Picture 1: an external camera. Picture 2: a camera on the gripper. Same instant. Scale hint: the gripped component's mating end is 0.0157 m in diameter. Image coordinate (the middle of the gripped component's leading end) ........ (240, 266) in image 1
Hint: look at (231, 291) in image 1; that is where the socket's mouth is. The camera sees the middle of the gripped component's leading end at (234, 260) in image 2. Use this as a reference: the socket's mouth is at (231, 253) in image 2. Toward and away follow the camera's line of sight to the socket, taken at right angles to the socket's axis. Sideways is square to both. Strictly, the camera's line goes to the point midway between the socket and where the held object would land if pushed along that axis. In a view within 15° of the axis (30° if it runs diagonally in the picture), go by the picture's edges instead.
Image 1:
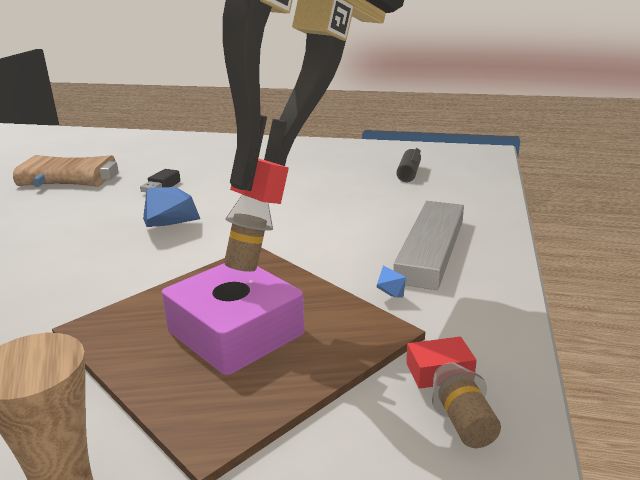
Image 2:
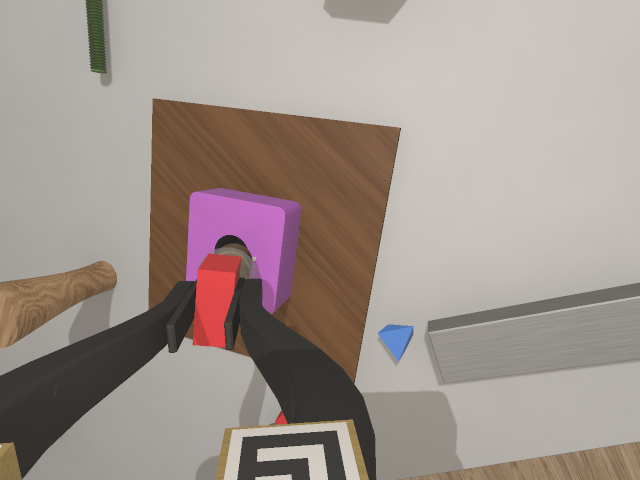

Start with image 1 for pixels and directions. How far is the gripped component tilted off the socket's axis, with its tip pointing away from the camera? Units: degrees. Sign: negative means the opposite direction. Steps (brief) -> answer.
If it were straight, the gripped component would be seen about 61° from end-on
It's seen about 76° from end-on
Its rear end leans 76 - 61 = 15° farther from the camera, so its tip points closer to the camera
So: -15

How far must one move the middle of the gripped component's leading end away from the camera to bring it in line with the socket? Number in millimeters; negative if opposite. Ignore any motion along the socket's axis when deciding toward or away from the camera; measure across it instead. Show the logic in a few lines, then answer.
Image 1: tip at (240, 266), socket at (231, 291)
Image 2: tip at (234, 260), socket at (231, 253)
Let g be the gap along the axis, d the offset away from image 1's camera, and s the offset to the right in image 1
s ≈ 5.3 mm
In image 1 it looks 11.1 mm out along the axis: 0.86 g + 0.51 d - 0.01 s = 11.1
In image 2 it looks 0.2 mm out along the axis: 0.54 g - 0.78 d - 0.3 s = 0.2
Solving: g = 10.2 mm, d = 4.7 mm
So: -4.7

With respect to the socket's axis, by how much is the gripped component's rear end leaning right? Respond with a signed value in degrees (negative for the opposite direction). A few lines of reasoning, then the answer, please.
Tip at (240, 266)
50 mm back along its center line: (262, 163)
If it were straight, that would be at (230, 167)
The difference has a component of 32.5 px right
At about 2.23 px/mm, that's 32.5 / 2.23 = 14.6 mm
Its rear end leans asin(14.6 / 50) = 17° that way, so its tip points left
So: 17
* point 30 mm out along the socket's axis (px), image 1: (225, 234)
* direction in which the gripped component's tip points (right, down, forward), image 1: [-0.23, 0.96, 0.17]
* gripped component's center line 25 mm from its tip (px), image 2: (226, 279)
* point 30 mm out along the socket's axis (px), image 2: (193, 272)
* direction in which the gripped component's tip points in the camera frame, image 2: [-0.09, -0.23, 0.97]
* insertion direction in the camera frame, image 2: [0.29, -0.20, 0.94]
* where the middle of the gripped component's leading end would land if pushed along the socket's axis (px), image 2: (245, 254)
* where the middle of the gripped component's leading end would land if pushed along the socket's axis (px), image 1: (241, 285)
